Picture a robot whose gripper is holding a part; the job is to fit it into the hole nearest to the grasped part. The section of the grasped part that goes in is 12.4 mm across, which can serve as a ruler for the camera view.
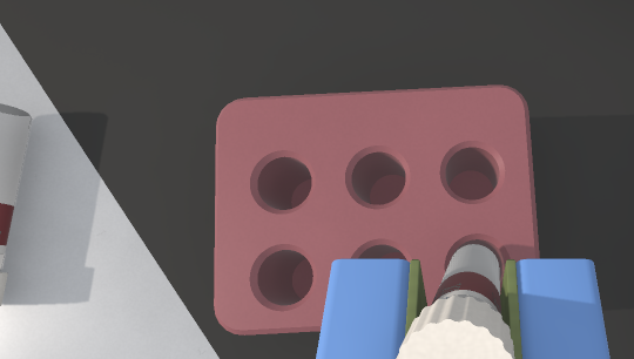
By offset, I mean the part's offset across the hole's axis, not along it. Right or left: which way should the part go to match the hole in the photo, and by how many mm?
Right, 1.0 mm

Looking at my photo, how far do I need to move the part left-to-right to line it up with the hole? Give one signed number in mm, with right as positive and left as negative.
+1.0 mm

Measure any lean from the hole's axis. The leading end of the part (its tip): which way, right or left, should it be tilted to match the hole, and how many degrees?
Left, 4°

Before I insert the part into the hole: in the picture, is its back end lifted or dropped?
Dropped

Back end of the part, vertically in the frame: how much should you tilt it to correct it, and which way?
16°, up

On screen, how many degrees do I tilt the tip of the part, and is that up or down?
16°, down
